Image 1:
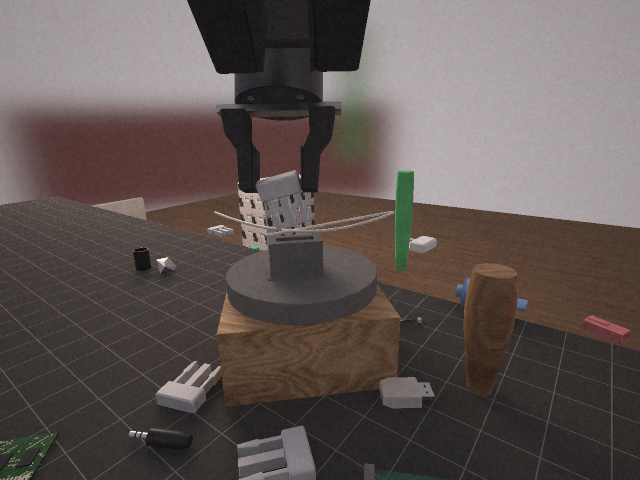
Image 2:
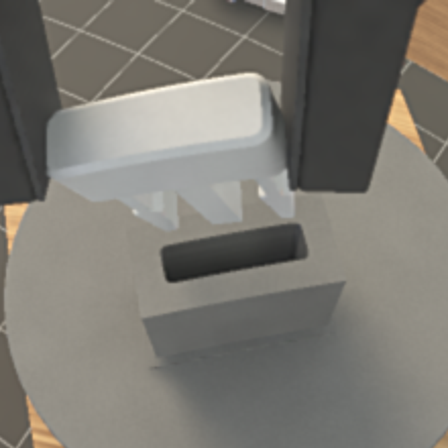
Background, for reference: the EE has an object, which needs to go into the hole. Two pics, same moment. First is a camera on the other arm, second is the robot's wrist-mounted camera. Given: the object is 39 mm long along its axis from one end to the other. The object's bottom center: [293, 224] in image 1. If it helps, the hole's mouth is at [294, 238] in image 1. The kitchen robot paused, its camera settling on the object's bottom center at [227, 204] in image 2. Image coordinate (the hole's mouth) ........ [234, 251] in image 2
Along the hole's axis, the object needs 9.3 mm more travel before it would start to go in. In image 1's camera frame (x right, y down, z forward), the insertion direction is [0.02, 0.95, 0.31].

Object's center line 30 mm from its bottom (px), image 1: [280, 189]
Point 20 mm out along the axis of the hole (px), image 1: [293, 212]
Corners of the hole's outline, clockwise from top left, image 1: [276, 238], [312, 235], [314, 239], [276, 241]
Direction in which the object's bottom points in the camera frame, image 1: [0.28, 0.83, 0.47]
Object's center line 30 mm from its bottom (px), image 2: [172, 146]
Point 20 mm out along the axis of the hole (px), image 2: [234, 200]
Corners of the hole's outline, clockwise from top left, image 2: [158, 246], [300, 221], [310, 258], [165, 284]
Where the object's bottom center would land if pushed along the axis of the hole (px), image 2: [227, 227]
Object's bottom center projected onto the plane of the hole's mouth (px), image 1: [294, 236]
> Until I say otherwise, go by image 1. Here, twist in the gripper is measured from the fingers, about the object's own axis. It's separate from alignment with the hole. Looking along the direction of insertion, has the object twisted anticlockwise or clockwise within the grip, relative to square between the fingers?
anticlockwise
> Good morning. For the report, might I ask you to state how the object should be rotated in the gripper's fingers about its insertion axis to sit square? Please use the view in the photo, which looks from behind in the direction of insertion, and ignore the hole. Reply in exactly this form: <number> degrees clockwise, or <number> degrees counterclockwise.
2 degrees clockwise
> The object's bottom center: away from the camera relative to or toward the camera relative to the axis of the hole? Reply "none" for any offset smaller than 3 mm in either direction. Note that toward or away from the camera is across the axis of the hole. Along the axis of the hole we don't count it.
Away
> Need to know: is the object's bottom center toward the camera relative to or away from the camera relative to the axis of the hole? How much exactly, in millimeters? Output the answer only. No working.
Away, 5.5 mm
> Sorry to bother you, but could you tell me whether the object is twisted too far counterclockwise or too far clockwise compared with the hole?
Clockwise
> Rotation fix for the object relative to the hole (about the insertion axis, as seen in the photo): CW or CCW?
CCW
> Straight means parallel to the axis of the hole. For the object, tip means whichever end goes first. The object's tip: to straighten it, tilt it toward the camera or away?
Toward, by 11°.
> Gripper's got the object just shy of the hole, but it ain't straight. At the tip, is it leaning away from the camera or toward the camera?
Away
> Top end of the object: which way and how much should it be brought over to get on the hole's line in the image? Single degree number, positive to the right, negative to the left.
16°
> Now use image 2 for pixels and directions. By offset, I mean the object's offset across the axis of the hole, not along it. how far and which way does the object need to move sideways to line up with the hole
1.3 mm right
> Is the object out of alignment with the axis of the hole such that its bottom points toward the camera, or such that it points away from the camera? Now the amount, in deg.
Away, 13°
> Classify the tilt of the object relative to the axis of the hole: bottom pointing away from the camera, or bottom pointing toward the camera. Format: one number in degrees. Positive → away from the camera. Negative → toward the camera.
13
